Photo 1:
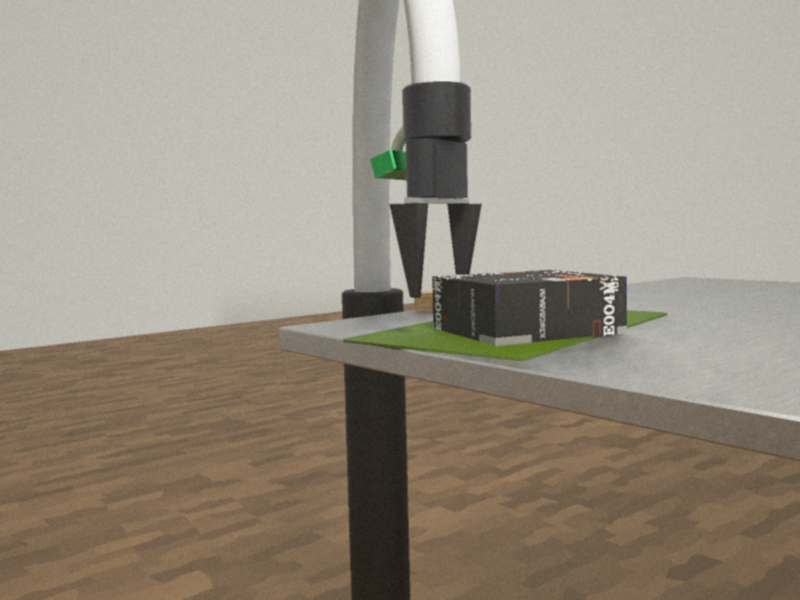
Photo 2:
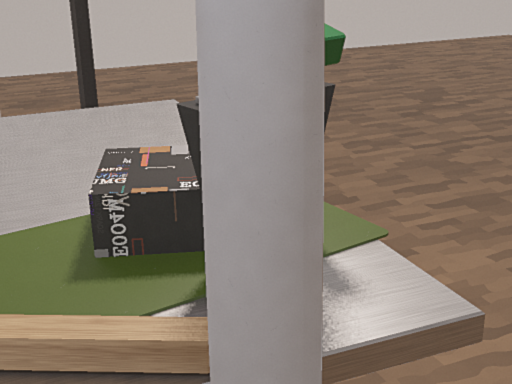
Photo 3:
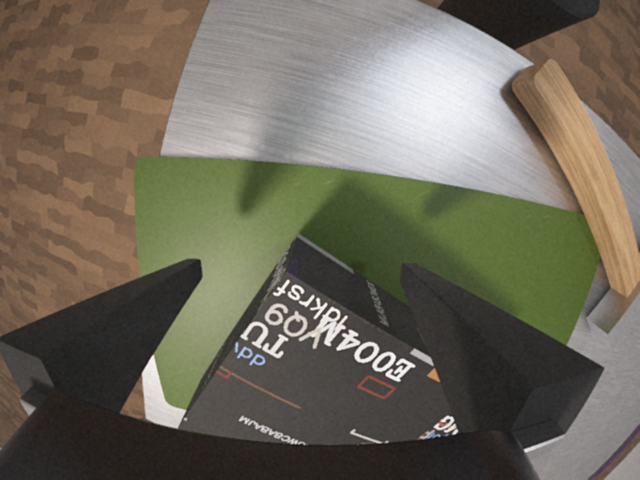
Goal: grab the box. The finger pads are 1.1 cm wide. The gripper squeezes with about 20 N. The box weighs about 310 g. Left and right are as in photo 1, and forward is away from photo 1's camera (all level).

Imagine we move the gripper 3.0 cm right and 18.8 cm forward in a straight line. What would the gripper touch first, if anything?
Nothing
